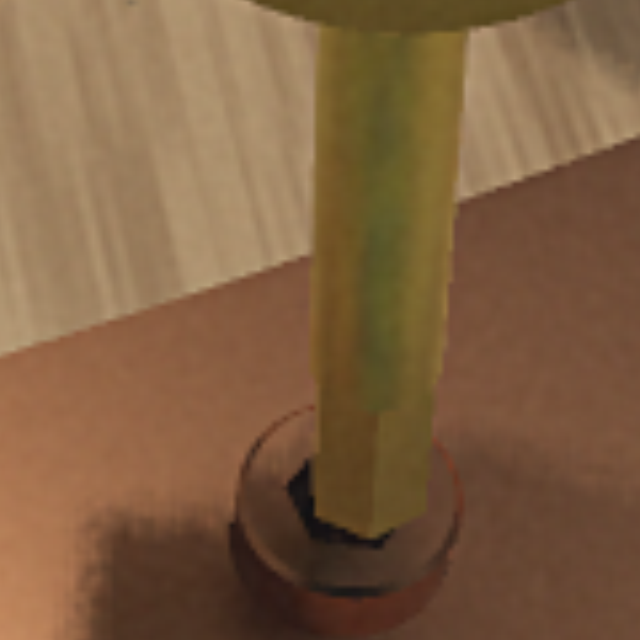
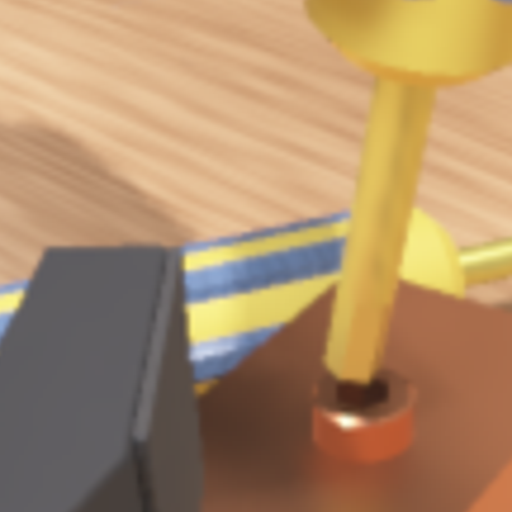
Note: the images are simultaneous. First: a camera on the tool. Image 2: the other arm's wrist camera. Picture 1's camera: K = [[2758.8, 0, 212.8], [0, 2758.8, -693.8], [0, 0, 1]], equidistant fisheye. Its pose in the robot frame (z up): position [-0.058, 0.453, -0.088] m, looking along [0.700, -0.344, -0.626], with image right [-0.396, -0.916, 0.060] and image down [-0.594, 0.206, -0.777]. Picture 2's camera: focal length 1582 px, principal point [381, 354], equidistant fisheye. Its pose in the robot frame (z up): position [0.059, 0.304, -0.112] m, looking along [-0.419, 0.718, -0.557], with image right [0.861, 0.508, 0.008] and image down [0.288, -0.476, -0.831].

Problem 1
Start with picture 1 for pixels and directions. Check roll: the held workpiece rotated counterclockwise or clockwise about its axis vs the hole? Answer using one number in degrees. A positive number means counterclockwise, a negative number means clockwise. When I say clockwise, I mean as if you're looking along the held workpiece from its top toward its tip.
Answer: -24
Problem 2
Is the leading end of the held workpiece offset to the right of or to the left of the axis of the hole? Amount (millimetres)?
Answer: Right, 0.7 mm
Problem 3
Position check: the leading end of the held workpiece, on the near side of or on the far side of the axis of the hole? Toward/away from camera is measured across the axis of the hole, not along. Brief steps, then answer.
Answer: Picture 1: tip at [368, 493], hole at [351, 494]
Picture 2: tip at [352, 366], hole at [363, 391]
Let g be the gap along the axis, d the offset away from picture 1's camera, and s the offset to the right in picture 1
s ≈ 0.7 mm
In picture 1 it looks 0.2 mm out along the axis: 0.46 g + 0.89 d - 0.01 s = 0.2
In picture 2 it looks 2.6 mm out along the axis: 0.82 g - 0.53 d - 0.22 s = 2.6
Solving: g = 2.6 mm, d = -1.1 mm
Answer: Near side
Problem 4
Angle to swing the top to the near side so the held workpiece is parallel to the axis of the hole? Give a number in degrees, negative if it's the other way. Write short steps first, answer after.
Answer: Tip at [368, 493]
20 mm back along its center line: [383, 208]
If it were straight, that would be at [420, 271]
The difference has a component of 58.6 px to the far side
At about 20.77 px/mm, that's 58.6 / 20.77 = 2.8 mm
Its top leans asin(2.8 / 20) = 8° that way, so its tip points to the near side
Answer: 8
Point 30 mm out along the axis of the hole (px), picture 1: [429, 144]
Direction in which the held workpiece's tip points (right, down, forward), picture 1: [0.01, 0.87, 0.49]
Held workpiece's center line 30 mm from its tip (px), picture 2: [400, 114]
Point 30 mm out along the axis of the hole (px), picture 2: [363, 125]
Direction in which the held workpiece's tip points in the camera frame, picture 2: [-0.16, 0.77, 0.62]
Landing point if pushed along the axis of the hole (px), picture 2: [352, 387]
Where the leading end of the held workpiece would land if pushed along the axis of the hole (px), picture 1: [362, 518]
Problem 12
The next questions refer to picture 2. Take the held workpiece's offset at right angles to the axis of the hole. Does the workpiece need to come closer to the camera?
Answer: Yes.
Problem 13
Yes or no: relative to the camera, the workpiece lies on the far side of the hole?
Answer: Yes
